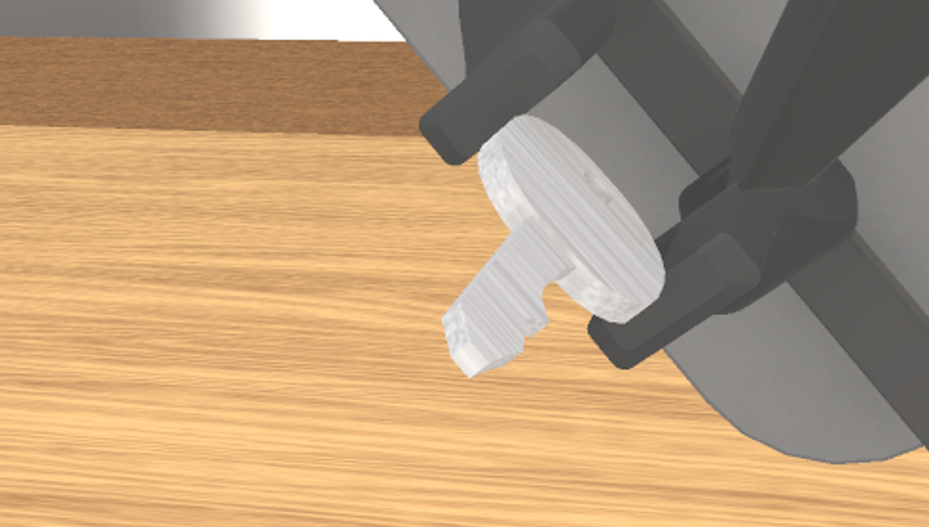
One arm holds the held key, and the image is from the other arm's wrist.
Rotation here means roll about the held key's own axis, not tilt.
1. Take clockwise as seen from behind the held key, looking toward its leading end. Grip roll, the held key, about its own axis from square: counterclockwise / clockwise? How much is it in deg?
2° clockwise
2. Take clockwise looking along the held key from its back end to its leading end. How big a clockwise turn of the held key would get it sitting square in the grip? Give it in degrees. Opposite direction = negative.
-2
